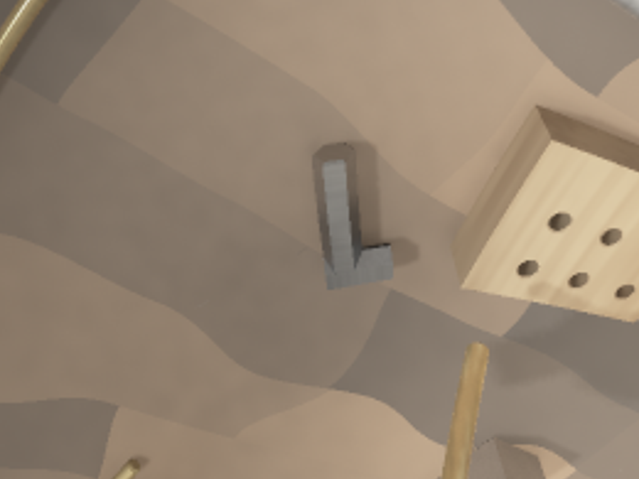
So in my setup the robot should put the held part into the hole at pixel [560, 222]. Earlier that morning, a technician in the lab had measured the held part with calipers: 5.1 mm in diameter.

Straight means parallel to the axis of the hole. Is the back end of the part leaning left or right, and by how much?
Left, 22°
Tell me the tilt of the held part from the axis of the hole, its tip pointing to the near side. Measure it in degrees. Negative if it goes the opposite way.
-1
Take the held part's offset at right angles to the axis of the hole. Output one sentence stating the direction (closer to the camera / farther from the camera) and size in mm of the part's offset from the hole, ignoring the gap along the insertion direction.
The part is 6.6 mm farther from the camera.
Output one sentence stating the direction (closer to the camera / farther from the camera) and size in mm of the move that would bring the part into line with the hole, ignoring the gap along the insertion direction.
Move it 6.6 mm closer to the camera.
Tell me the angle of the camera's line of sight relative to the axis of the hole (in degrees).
42
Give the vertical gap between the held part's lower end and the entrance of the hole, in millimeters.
21.2
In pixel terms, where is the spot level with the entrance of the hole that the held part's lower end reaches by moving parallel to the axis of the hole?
(460, 280)
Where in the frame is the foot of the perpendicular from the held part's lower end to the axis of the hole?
(587, 285)
